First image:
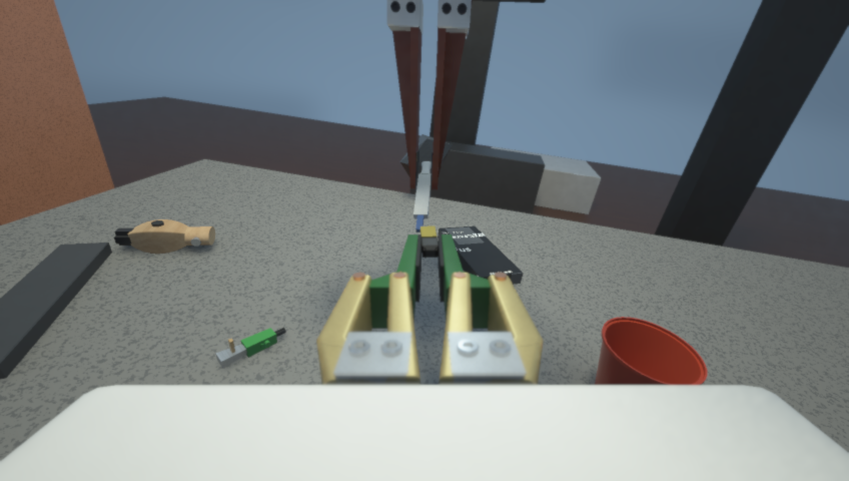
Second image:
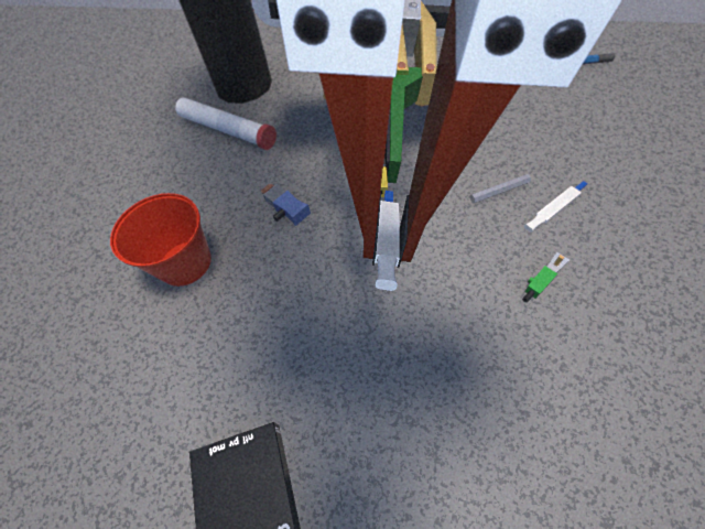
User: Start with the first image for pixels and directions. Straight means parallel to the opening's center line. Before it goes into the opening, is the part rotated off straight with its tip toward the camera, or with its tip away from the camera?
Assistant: It's rotated with its tip away from the camera.
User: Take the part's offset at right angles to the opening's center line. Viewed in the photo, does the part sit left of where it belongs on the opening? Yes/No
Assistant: Yes
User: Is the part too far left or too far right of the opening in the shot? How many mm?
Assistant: Left, 5 mm
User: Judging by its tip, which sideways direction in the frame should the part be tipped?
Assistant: Right
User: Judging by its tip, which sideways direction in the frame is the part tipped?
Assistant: Left
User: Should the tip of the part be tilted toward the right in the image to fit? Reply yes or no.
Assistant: yes
